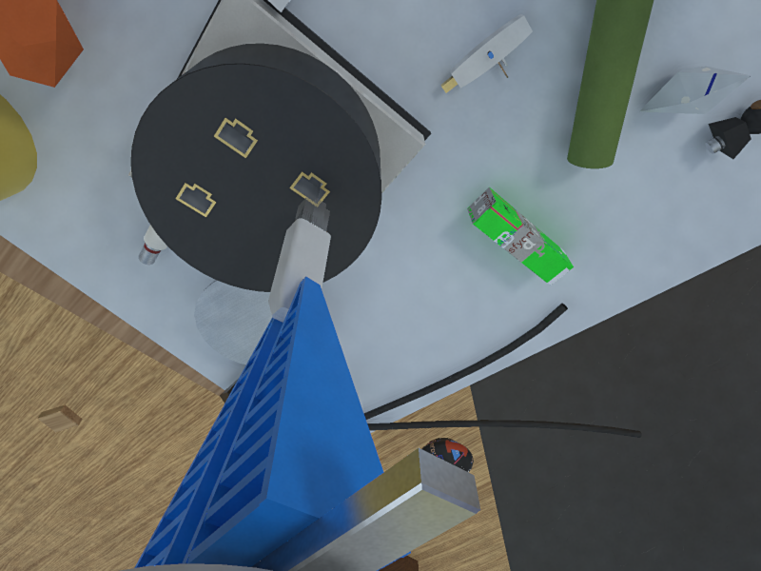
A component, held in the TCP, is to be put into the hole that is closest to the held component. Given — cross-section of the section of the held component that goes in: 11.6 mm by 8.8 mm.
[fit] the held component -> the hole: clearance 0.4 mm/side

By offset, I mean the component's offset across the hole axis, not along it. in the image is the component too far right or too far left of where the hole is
too far right
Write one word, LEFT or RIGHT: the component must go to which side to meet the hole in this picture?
LEFT
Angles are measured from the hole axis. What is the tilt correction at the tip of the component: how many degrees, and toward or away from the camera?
15° away from the camera
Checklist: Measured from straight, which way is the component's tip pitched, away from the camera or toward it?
The tip is pitched 15° toward the camera.
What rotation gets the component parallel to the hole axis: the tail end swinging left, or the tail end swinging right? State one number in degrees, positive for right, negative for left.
0
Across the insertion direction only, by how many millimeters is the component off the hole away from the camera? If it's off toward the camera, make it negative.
+2.0 mm
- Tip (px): [314, 208]
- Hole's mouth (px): [309, 189]
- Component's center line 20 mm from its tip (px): [306, 242]
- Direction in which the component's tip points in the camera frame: [0.06, -0.77, 0.63]
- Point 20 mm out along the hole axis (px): [304, 211]
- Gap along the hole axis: 11.6 mm
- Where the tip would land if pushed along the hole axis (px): [316, 195]
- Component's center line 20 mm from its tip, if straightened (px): [309, 232]
